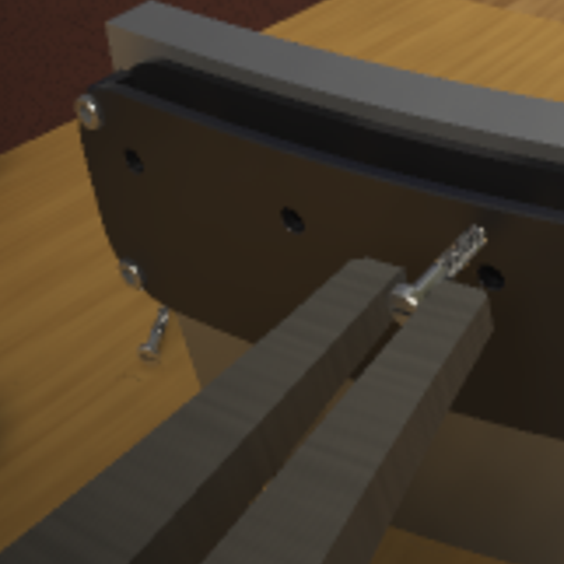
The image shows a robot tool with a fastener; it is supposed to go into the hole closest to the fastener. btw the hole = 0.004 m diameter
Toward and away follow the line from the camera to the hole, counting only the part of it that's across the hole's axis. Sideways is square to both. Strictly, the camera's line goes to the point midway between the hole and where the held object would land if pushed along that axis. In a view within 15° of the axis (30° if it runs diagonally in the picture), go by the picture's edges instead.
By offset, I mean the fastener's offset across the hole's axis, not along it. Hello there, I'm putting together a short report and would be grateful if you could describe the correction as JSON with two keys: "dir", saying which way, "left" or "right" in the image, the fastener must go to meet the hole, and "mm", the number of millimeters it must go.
{"dir": "right", "mm": 4.6}
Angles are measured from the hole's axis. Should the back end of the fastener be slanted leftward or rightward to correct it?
It should be slanted rightward.
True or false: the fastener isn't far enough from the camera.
True
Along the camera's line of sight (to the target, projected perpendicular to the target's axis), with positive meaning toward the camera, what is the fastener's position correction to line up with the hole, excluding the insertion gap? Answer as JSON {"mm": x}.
{"mm": -6.6}
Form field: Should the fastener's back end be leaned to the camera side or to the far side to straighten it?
The back end should be leaned 4° to the camera side.
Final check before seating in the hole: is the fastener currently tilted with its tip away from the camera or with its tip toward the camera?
It is tilted with its tip 4° toward the camera.
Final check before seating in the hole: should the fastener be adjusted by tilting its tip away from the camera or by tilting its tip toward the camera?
It should be adjusted by tilting its tip 4° away from the camera.
